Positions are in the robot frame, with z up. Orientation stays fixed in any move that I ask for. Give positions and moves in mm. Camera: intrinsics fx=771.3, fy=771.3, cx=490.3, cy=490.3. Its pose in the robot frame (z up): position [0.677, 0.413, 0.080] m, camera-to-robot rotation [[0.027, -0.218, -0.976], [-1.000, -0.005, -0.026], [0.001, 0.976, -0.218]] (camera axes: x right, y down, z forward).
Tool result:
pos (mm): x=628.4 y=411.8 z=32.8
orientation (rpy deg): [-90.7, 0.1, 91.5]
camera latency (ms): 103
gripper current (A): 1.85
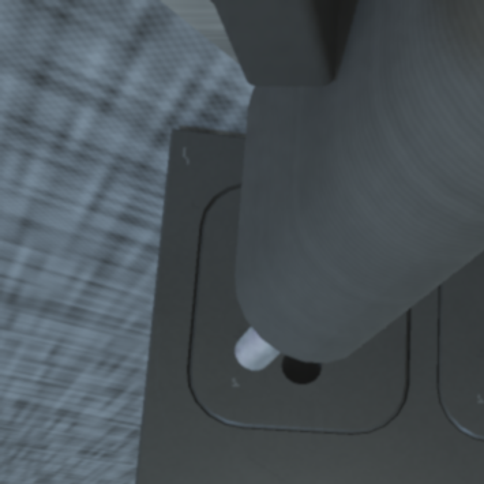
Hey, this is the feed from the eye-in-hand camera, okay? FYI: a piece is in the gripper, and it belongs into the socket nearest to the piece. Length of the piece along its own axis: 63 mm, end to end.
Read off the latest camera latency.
103 ms
